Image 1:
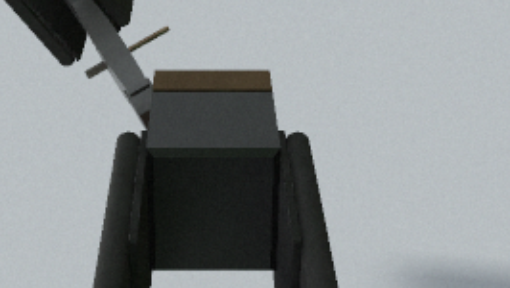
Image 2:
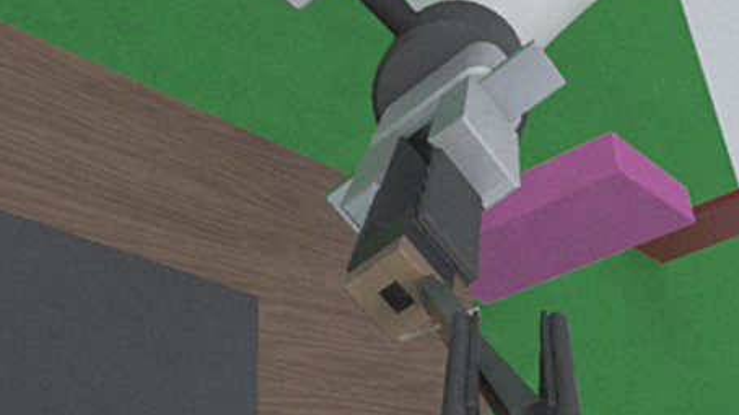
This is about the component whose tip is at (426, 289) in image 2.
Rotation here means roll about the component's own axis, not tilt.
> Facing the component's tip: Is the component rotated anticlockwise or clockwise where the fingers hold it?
clockwise
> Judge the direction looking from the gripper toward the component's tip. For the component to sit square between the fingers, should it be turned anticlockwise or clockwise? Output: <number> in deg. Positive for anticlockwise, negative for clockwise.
-15
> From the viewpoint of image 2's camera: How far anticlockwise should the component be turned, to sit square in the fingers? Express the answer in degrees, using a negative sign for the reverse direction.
-15
